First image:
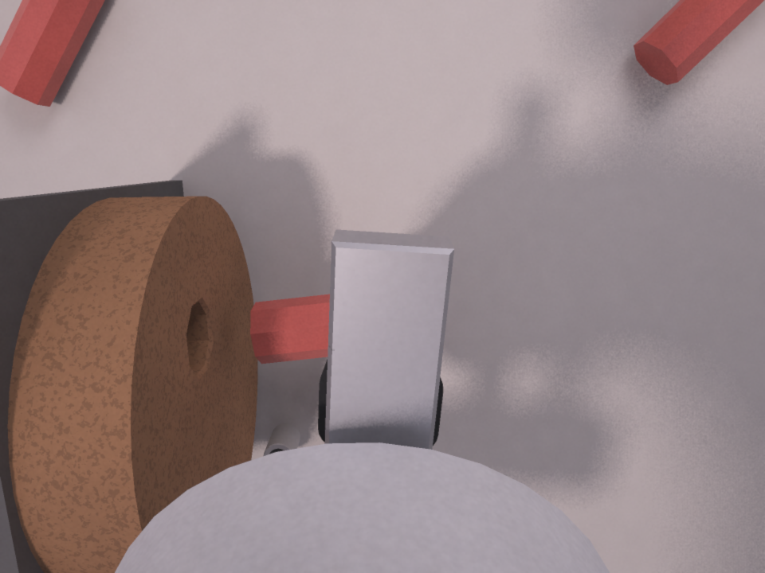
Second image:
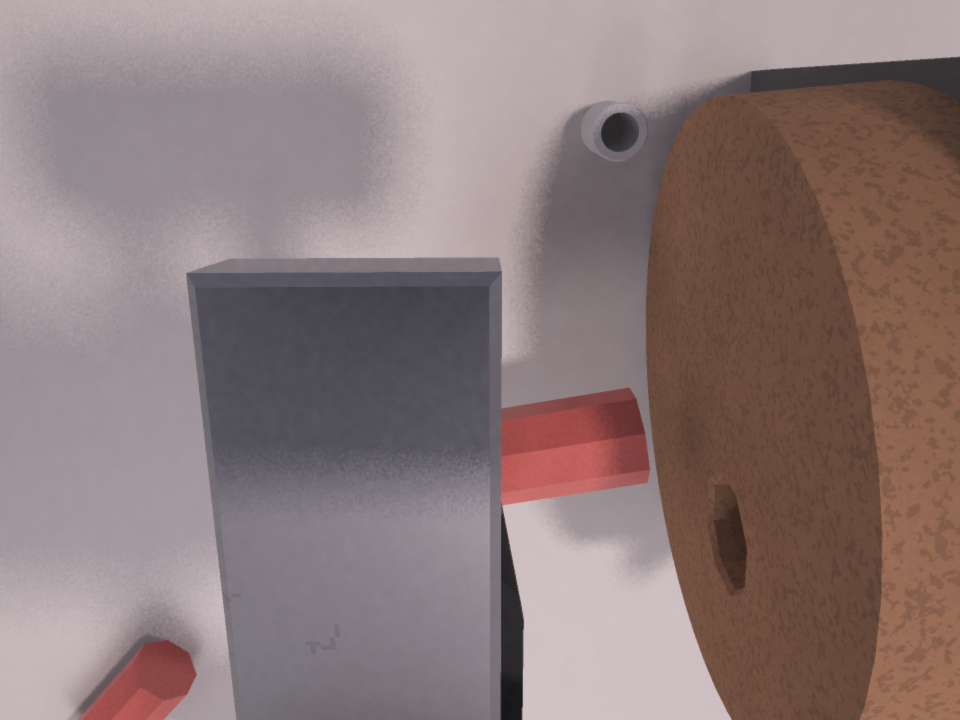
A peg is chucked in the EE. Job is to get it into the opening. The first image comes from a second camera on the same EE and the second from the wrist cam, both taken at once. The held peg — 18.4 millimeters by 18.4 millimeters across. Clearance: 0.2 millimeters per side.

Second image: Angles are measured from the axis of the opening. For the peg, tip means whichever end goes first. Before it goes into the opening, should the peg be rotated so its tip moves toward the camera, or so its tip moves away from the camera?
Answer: It should be rotated so its tip moves away from the camera.
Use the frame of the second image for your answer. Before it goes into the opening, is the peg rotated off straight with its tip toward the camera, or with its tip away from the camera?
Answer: It's rotated with its tip toward the camera.
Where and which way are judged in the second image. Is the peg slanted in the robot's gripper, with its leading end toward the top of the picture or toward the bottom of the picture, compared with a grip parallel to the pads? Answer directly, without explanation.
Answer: Up
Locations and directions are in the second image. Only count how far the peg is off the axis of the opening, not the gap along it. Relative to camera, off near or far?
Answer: Far
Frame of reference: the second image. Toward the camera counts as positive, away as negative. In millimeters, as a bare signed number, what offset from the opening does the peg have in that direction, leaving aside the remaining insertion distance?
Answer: -18
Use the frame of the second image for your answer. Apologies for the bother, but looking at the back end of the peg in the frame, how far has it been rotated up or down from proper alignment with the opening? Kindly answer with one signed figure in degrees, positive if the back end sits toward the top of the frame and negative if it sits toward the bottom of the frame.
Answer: -5°
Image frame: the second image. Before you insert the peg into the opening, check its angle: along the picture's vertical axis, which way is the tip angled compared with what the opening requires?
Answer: Up
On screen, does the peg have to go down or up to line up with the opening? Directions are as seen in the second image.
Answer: Down
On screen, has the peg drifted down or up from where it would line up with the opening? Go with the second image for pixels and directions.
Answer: Up
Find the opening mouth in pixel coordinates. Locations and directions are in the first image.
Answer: (200, 337)
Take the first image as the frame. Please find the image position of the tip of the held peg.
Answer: (258, 333)
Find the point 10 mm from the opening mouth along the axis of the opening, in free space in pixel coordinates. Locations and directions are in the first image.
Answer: (237, 337)
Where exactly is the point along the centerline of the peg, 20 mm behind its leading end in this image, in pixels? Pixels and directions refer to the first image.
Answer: (320, 326)
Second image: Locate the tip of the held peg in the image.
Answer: (638, 434)
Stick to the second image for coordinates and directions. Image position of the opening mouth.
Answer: (724, 532)
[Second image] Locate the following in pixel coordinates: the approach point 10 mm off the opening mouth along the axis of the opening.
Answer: (667, 536)
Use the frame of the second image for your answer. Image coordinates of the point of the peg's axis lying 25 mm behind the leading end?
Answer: (519, 453)
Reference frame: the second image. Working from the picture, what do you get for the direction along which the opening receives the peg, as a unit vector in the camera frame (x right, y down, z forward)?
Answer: [1.00, -0.08, -0.03]
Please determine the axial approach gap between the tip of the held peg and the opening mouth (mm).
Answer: 10 mm
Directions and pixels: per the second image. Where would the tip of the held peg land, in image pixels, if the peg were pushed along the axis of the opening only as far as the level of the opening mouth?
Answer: (686, 431)
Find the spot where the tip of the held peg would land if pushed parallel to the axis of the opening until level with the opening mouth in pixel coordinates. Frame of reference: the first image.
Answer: (227, 333)
